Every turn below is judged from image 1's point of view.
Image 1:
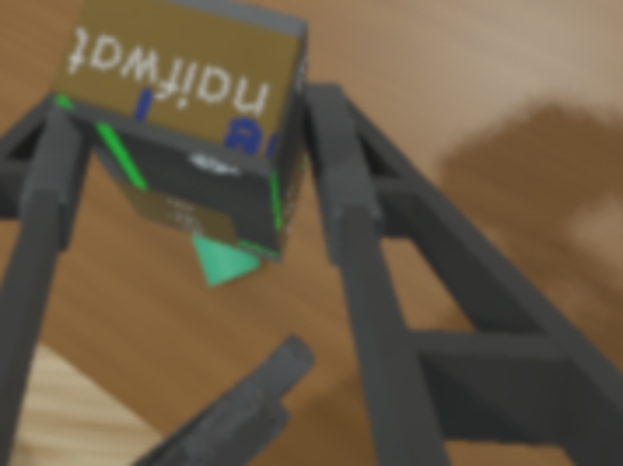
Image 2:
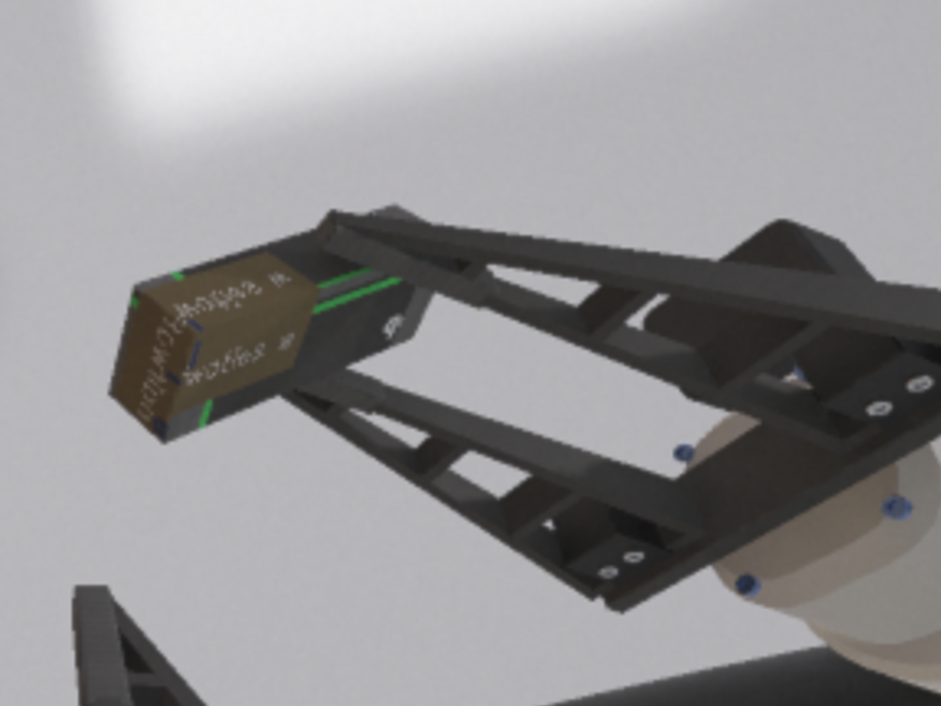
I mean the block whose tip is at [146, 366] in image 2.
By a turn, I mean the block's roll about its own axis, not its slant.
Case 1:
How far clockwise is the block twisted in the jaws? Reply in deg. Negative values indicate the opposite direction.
16
